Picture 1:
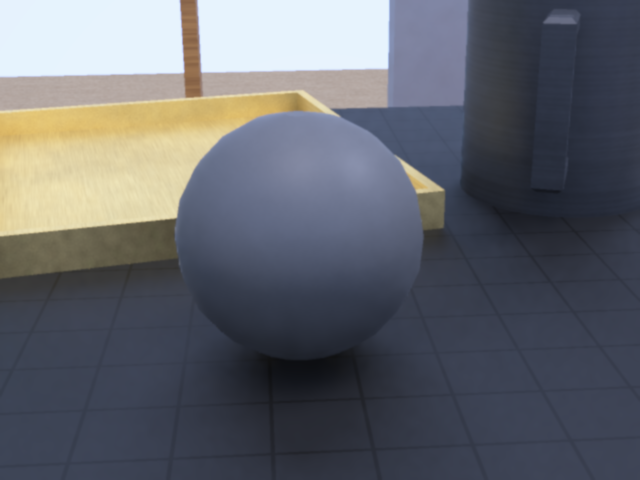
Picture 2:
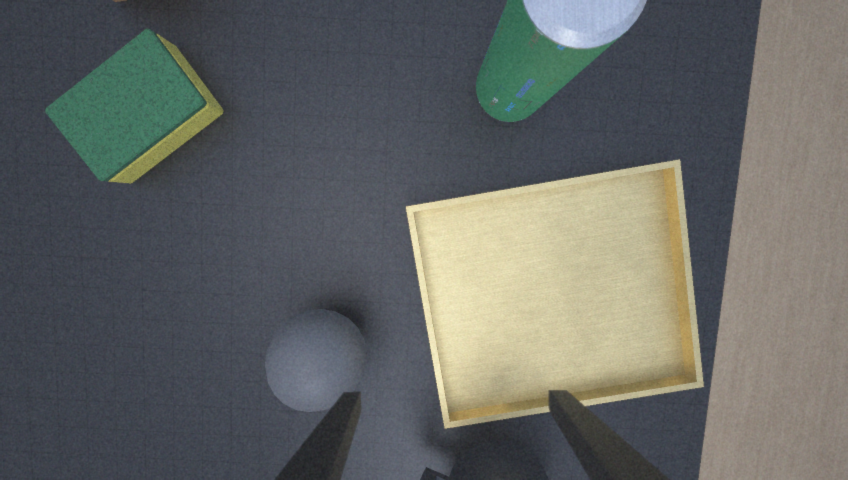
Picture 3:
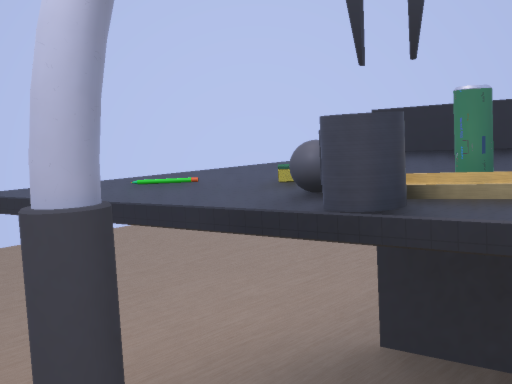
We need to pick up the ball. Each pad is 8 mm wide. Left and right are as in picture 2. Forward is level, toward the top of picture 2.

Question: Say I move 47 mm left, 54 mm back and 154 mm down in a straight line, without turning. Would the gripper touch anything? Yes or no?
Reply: Yes
